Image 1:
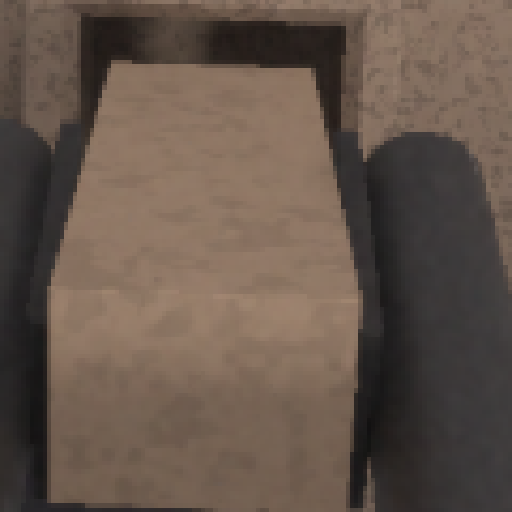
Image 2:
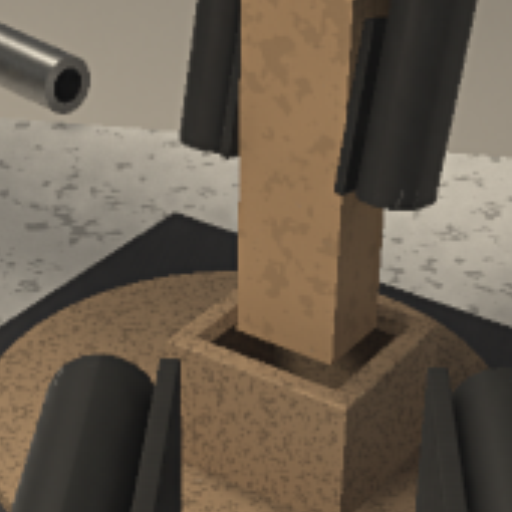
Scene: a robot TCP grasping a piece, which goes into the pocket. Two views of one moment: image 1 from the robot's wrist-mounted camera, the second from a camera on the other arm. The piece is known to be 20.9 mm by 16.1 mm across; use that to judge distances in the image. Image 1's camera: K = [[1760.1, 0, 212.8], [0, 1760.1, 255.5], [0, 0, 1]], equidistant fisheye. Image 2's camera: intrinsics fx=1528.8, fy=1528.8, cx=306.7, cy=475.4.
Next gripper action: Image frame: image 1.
It's lined up and straight, so slide it straight in.
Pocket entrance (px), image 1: (209, 130)
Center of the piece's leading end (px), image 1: (209, 140)
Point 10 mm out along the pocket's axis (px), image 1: (209, 156)
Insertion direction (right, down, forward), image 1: [0.00, -0.33, 0.94]
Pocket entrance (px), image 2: (303, 331)
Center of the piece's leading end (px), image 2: (306, 328)
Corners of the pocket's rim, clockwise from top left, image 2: (208, 335), (275, 284), (397, 327), (335, 383)
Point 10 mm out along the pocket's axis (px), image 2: (305, 285)
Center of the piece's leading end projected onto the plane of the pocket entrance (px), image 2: (306, 329)
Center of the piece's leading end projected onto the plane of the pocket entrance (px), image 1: (209, 139)
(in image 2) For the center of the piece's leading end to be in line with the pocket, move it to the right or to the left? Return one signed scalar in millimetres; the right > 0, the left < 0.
-0.5
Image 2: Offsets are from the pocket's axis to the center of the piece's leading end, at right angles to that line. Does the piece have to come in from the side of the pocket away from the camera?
Yes
